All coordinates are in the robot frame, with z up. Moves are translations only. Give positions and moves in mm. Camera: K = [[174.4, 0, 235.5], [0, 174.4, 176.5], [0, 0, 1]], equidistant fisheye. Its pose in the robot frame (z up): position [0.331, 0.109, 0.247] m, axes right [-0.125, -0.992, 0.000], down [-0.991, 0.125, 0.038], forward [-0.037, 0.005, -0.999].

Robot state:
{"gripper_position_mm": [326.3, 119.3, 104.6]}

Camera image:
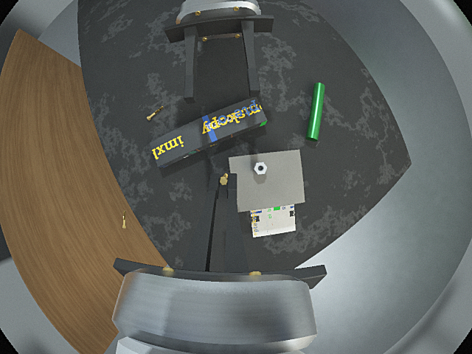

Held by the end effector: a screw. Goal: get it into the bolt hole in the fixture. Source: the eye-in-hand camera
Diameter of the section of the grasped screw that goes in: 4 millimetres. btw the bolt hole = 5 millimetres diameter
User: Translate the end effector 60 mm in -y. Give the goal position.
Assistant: [326.3, 59.3, 104.6]
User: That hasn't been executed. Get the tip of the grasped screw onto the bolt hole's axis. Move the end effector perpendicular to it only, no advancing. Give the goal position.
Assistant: [328.9, 84.9, 104.6]
